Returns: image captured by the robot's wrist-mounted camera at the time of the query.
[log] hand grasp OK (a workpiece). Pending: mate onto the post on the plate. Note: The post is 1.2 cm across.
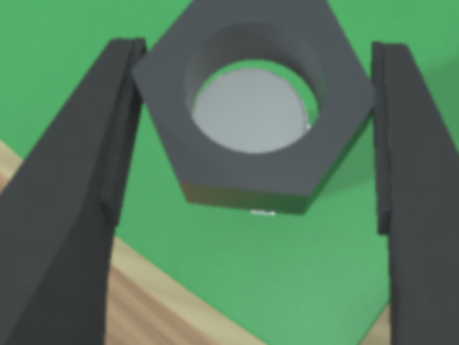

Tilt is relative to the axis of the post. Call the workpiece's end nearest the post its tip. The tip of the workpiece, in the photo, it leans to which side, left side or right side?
left
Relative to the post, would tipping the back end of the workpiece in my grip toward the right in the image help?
No
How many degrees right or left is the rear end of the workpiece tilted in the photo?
3° right.
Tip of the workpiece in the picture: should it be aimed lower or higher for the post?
higher
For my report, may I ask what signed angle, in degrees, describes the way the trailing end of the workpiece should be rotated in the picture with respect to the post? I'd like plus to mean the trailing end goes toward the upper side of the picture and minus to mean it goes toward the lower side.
-2°
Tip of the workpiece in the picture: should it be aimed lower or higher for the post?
higher
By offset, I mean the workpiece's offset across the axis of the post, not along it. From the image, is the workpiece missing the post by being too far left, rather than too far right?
No
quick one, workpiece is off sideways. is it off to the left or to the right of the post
to the right
